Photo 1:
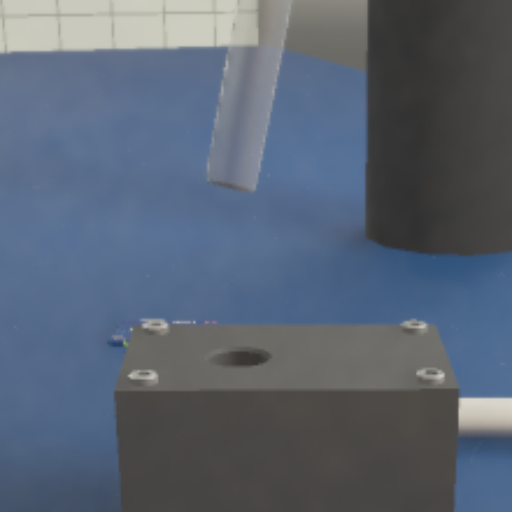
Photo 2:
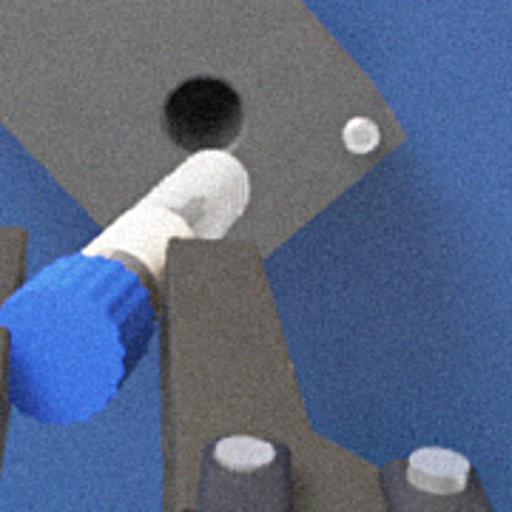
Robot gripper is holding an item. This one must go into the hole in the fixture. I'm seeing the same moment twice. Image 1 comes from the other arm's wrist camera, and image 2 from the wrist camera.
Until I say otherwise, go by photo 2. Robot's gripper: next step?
Tilt the item's rear end 12.3° right and 5.4° down in the image, pivoting on its tip. Shift the item 1 mm up in the image. Then push it straight in.

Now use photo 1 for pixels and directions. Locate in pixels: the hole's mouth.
(238, 356)

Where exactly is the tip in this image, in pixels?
(230, 186)

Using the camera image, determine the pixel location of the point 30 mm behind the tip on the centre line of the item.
(258, 35)

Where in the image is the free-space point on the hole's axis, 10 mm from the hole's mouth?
(237, 311)

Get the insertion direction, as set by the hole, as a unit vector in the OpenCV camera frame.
[-0.02, 0.90, 0.43]

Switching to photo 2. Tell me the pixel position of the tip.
(214, 186)

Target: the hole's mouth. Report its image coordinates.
(204, 117)

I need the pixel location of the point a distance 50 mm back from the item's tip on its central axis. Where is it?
(140, 264)

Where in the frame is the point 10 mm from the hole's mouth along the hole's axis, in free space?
(206, 133)

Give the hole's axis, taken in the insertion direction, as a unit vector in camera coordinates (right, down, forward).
[-0.02, -0.29, 0.96]

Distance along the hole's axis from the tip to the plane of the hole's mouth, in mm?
36 mm

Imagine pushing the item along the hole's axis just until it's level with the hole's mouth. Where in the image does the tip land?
(203, 125)

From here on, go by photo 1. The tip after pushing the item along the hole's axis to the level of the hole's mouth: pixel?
(234, 355)

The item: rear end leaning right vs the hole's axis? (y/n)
Yes

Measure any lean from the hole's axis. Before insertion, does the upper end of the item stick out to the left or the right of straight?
right

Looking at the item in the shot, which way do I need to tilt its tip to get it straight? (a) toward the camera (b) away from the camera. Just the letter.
b
